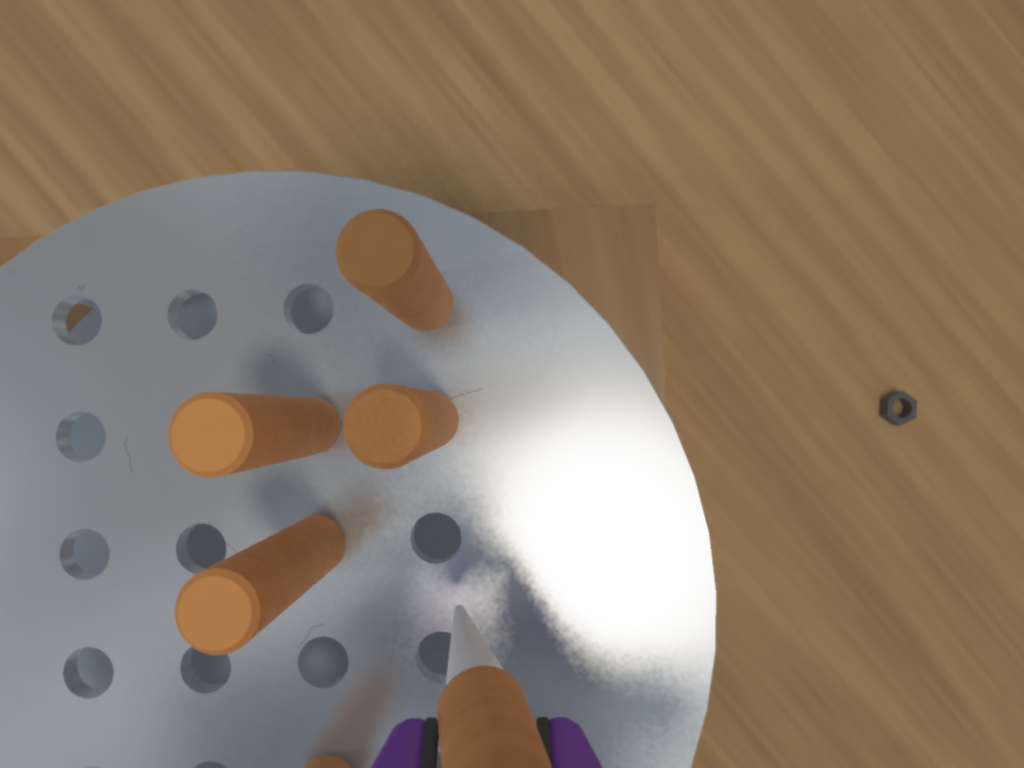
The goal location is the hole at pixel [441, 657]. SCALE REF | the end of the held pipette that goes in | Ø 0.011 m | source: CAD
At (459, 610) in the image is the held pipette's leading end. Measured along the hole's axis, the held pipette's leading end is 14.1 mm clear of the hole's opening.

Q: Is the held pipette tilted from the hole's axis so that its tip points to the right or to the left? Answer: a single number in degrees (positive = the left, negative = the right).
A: 9
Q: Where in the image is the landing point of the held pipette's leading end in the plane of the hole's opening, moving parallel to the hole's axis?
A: (464, 592)
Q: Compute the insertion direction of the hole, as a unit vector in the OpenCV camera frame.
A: [0.01, 0.03, 1.00]
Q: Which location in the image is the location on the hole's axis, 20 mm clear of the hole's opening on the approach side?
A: (430, 691)
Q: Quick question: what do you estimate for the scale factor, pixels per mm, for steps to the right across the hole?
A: 4.5
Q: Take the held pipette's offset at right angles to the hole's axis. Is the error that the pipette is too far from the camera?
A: No
